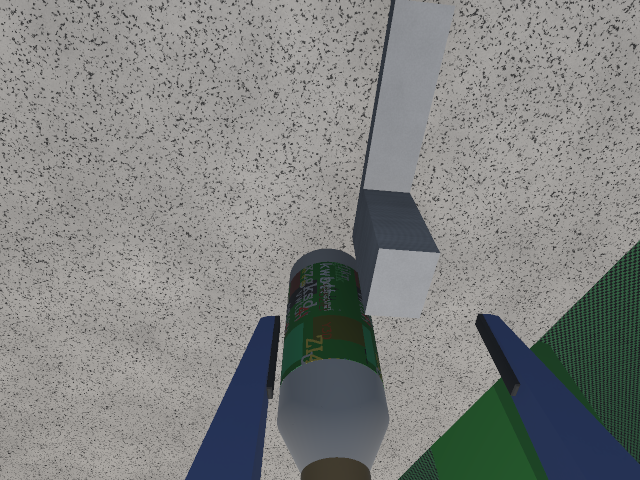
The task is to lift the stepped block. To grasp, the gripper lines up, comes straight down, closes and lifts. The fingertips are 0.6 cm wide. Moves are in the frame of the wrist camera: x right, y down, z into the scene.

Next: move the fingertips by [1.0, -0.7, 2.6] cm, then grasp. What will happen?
It's held firmly, and lifts cleanly.

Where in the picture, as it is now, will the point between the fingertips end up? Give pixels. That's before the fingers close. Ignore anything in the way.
[390, 292]

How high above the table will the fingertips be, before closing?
6.7 cm
